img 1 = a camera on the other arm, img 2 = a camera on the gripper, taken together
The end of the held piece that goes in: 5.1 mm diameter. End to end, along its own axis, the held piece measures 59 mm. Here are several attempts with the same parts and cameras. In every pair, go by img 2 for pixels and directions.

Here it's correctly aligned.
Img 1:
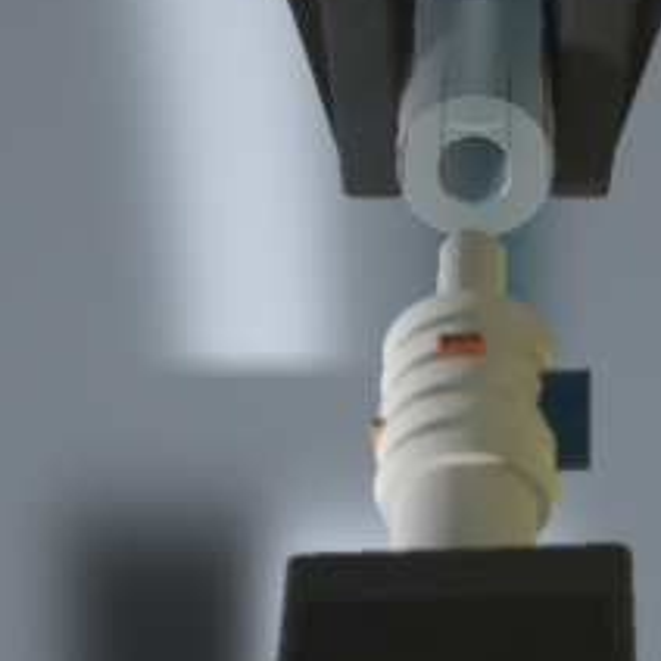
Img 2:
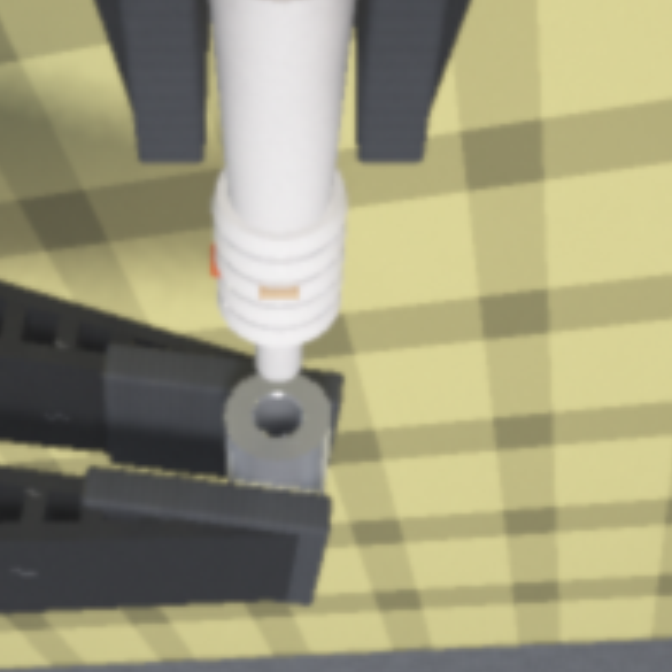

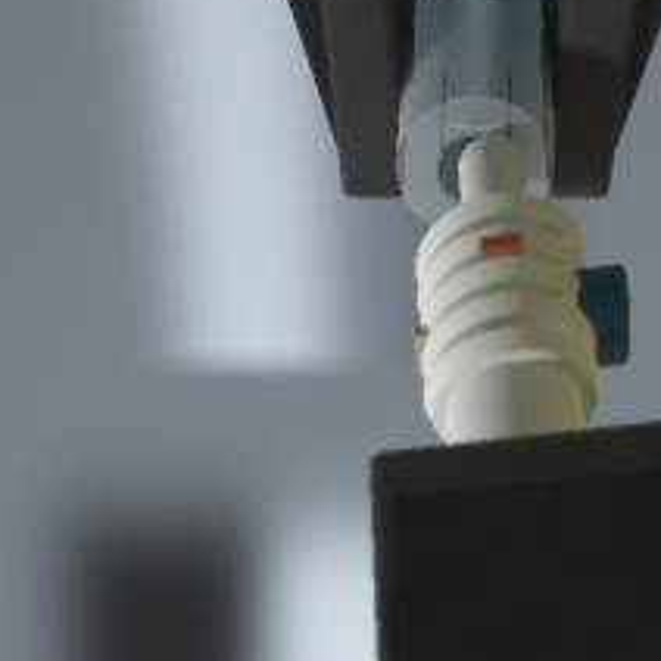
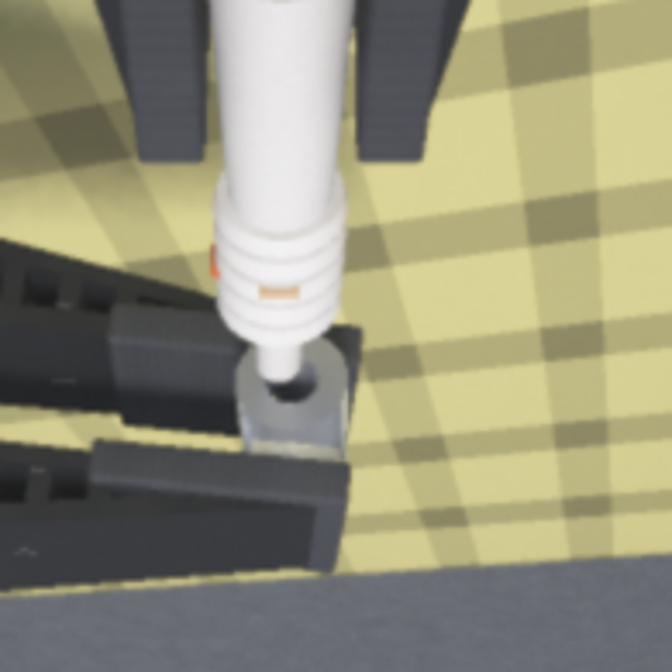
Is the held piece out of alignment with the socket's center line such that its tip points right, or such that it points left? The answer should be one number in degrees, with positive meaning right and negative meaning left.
-3

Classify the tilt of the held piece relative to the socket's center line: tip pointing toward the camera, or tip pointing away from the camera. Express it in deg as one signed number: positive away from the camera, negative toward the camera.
-4

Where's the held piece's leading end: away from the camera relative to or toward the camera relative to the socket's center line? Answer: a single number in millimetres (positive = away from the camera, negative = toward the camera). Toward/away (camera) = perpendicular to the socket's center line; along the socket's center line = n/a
1

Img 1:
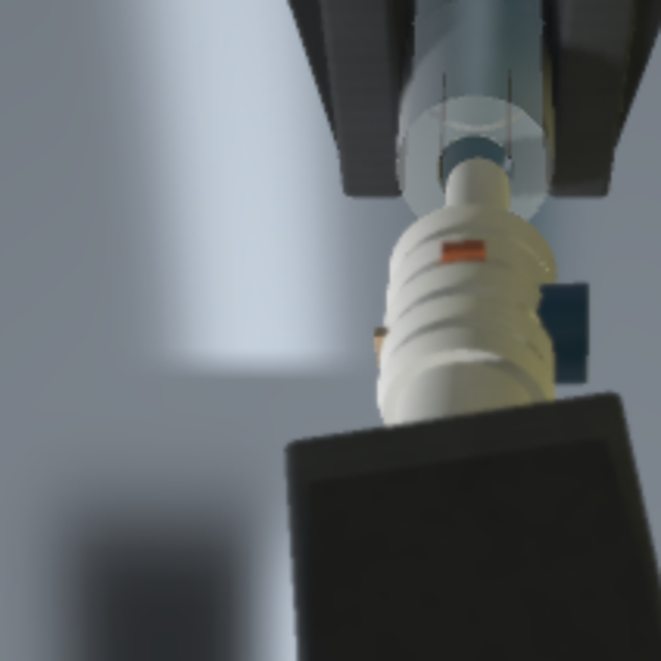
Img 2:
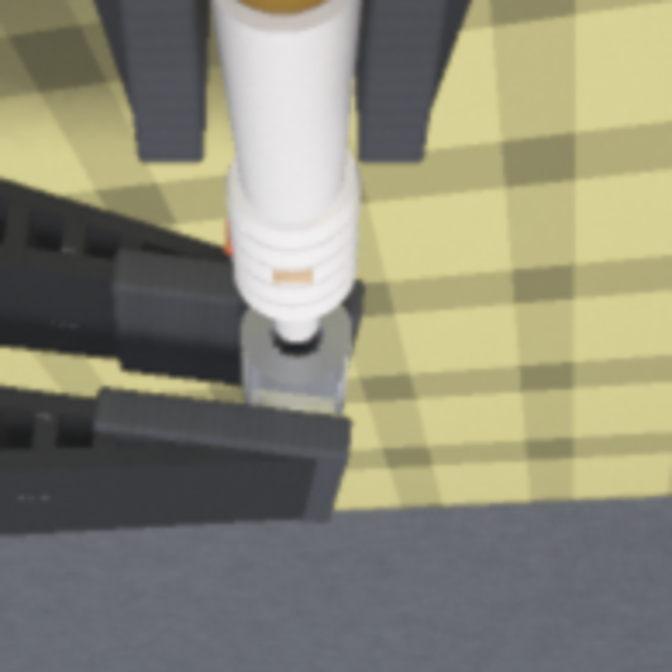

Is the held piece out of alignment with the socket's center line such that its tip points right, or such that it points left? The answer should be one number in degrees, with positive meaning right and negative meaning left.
2

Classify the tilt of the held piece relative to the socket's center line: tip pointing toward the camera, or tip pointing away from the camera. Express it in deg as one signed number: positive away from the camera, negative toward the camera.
1

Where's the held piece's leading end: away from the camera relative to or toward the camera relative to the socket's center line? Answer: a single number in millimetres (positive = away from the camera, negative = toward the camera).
0

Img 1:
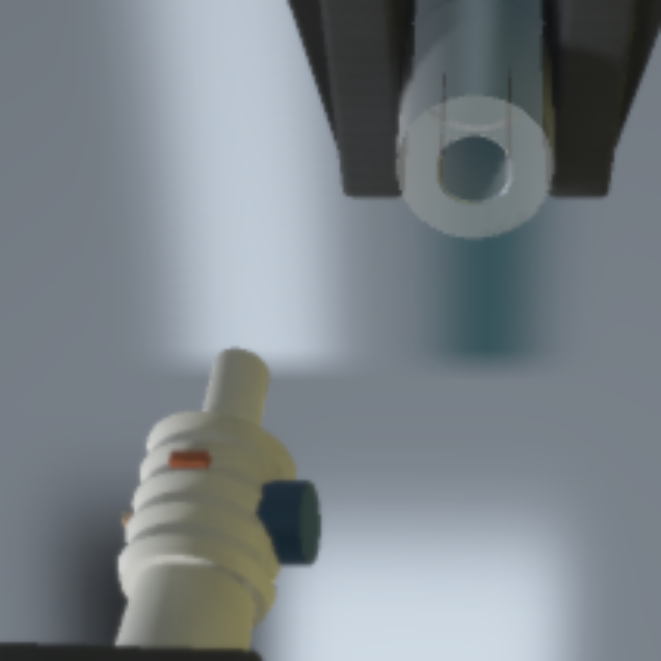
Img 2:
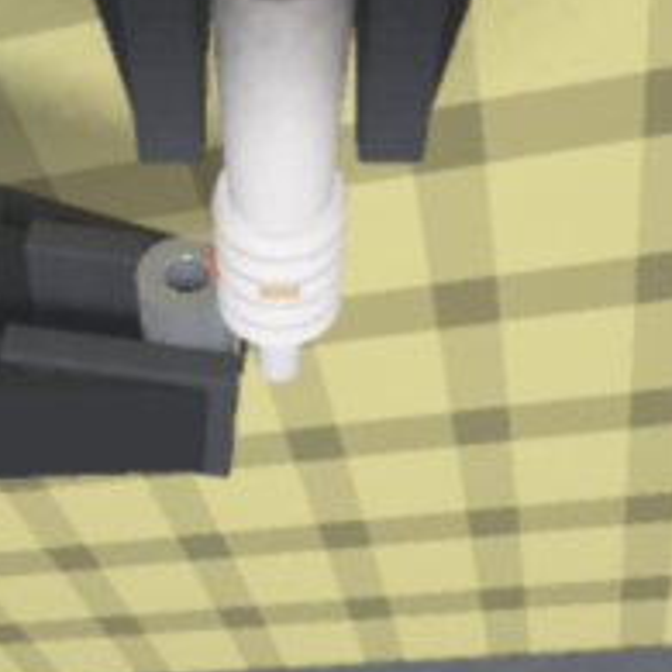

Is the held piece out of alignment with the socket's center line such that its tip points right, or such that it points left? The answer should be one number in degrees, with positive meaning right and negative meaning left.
0

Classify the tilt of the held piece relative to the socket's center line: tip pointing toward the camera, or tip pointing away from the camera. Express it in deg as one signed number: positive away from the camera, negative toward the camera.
4

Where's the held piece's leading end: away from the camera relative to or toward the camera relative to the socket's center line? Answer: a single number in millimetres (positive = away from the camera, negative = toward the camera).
-22

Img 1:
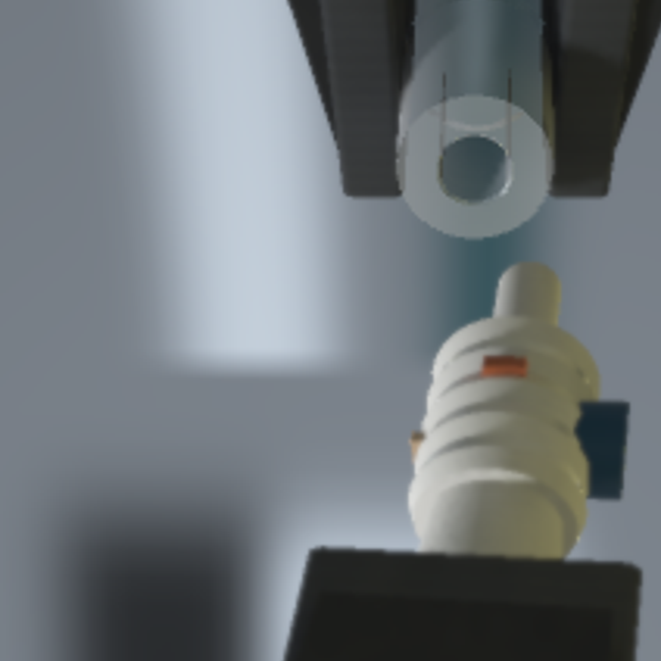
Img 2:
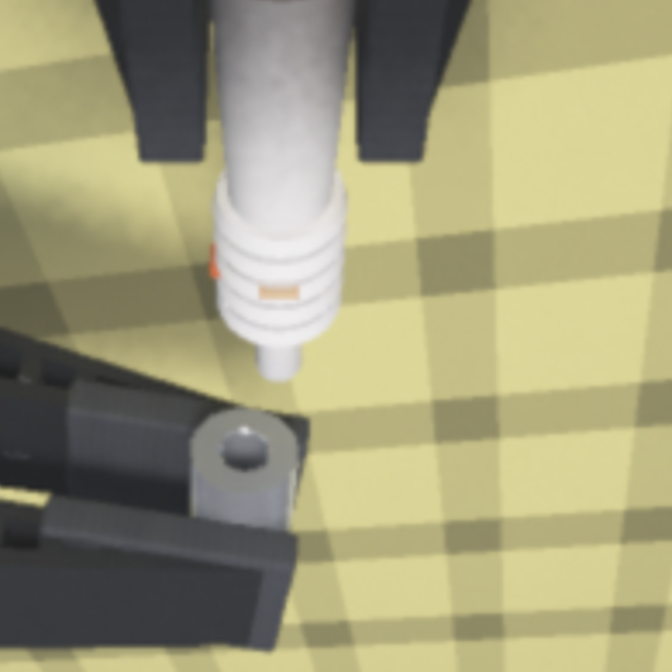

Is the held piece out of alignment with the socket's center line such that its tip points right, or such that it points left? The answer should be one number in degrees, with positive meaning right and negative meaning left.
3

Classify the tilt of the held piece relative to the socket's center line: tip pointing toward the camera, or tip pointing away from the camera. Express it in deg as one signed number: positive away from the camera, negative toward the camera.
6

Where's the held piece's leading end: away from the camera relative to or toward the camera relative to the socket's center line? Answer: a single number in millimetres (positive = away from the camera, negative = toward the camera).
5

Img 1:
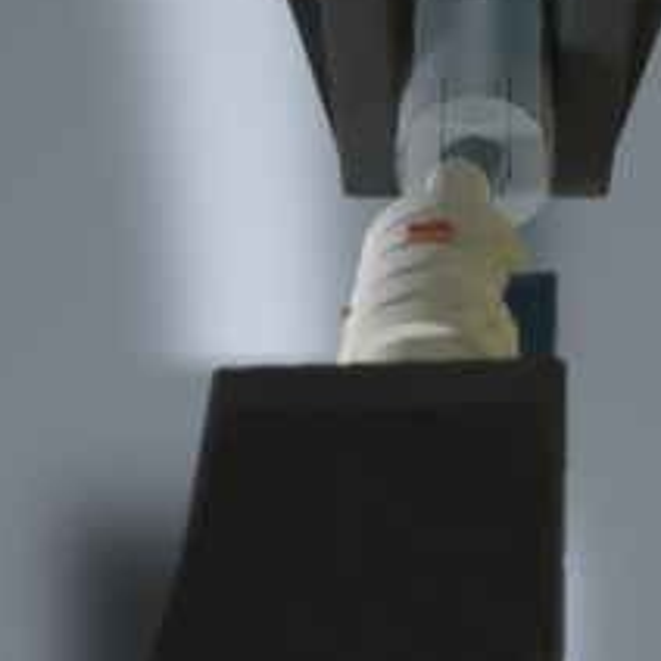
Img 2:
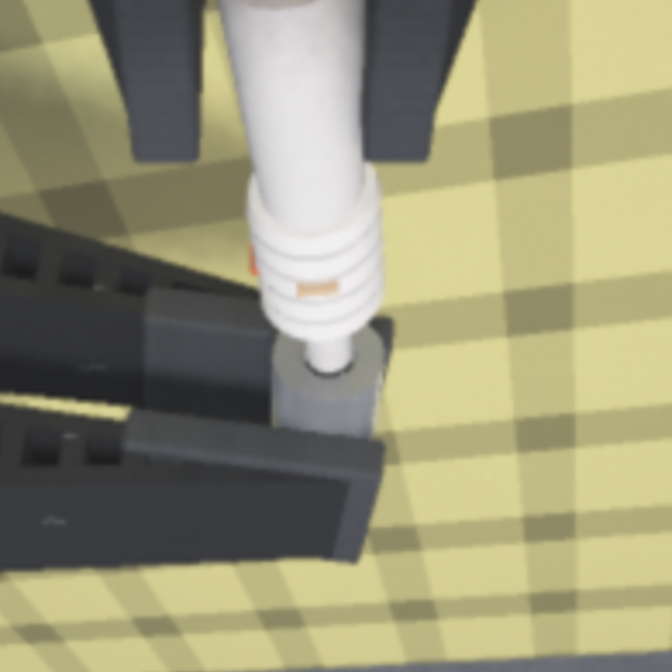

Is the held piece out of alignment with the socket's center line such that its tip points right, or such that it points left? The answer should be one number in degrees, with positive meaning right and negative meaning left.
6

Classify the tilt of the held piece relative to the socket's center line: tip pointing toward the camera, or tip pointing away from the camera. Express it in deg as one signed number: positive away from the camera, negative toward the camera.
4

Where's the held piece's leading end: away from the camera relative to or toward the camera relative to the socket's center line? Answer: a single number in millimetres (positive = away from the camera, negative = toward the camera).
-1
